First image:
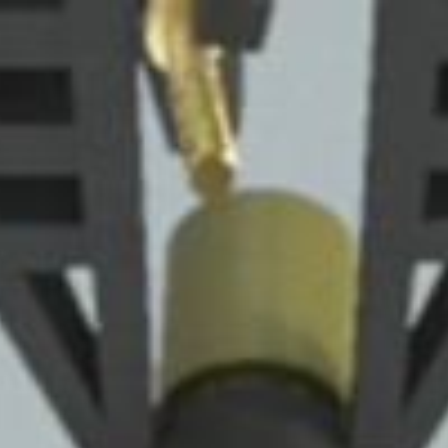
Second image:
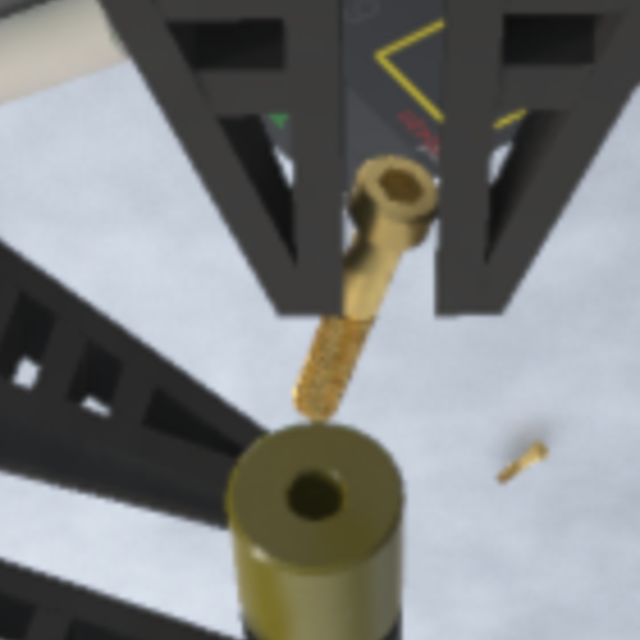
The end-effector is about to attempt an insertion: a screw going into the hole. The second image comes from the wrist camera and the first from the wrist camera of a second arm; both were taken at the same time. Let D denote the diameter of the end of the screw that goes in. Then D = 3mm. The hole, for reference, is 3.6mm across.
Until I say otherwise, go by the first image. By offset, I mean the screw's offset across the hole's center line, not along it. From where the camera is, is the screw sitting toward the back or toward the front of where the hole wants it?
front
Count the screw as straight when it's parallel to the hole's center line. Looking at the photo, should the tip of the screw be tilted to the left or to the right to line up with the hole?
To the left.
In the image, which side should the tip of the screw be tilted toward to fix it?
Left
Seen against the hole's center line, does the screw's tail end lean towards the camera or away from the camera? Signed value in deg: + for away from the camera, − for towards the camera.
16
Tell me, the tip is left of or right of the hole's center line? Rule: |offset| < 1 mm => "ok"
left
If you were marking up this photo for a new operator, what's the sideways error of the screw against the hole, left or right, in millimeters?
Left, 3.1 mm
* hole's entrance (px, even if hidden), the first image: (261, 256)
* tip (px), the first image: (211, 177)
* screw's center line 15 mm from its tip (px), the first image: (185, 35)
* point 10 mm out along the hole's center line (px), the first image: (268, 113)
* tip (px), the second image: (314, 403)
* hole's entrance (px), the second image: (315, 493)
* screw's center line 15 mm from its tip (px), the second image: (389, 214)
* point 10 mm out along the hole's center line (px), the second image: (310, 392)
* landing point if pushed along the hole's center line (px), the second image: (316, 449)
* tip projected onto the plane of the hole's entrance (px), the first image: (207, 245)
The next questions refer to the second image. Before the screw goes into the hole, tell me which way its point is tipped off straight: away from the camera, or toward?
Toward
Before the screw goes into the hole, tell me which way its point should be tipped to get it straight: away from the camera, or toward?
Away
